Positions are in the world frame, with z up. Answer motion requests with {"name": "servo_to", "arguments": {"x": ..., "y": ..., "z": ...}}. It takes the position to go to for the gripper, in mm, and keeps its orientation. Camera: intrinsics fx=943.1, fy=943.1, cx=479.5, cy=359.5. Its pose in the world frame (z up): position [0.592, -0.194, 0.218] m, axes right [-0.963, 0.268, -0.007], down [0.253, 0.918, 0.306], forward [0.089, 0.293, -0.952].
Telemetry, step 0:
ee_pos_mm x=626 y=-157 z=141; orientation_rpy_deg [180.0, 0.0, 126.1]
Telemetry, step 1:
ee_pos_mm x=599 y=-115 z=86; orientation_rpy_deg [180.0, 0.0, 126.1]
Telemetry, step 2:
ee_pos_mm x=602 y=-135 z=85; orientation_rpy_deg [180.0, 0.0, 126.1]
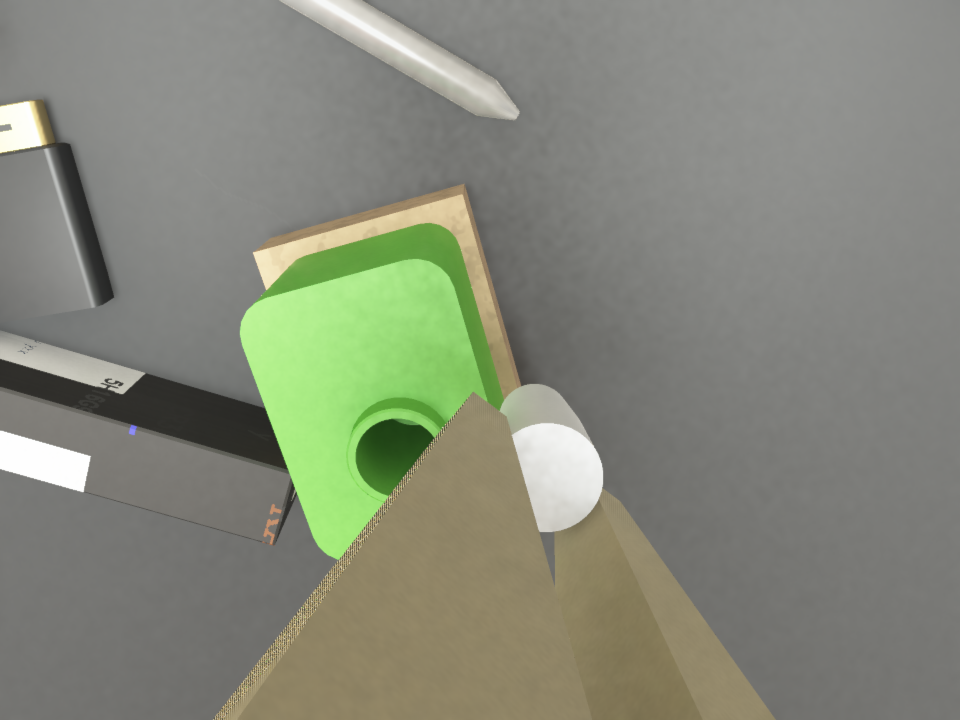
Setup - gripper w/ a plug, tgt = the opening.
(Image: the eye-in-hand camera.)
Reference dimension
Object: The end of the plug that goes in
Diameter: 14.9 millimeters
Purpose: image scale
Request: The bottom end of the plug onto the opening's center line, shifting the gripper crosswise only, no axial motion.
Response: {"name": "servo_to", "arguments": {"x": 628, "y": -134, "z": 85}}
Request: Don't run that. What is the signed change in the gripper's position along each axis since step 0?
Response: x=-24 y=22 z=-56
